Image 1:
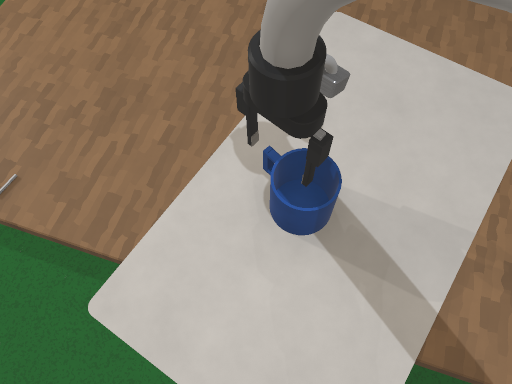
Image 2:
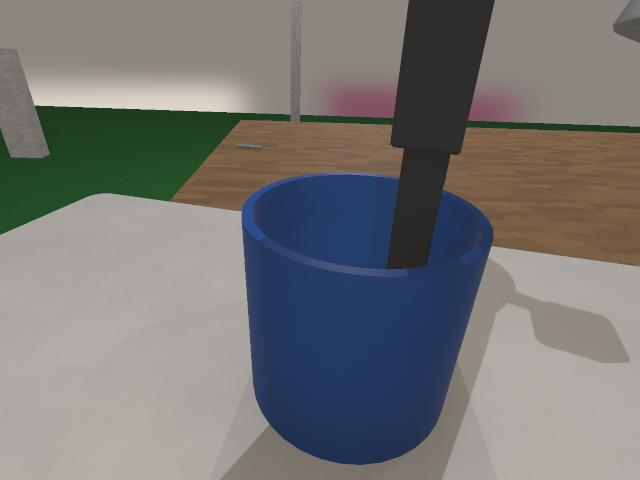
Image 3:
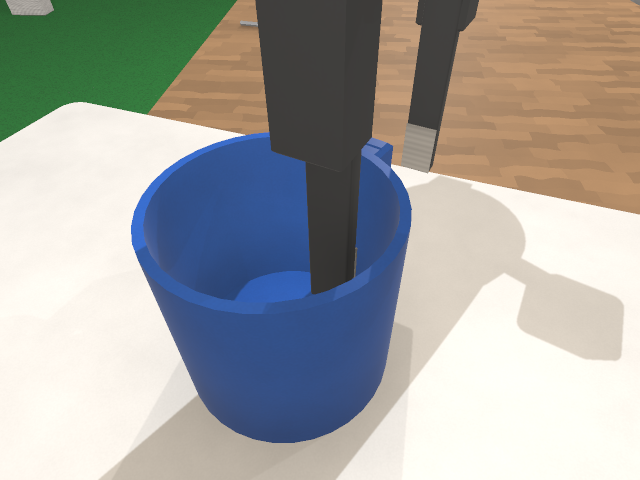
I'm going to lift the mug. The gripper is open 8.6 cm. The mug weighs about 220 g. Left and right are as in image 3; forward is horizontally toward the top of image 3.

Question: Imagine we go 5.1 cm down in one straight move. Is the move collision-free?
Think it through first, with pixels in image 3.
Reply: Path of the gripper's tip: (381, 219) to (372, 292)
Height above the table: 3.8 cm to -1.4 cm
After 3.4 cm, a finger hits the mug at (321, 329).
Answer: No.
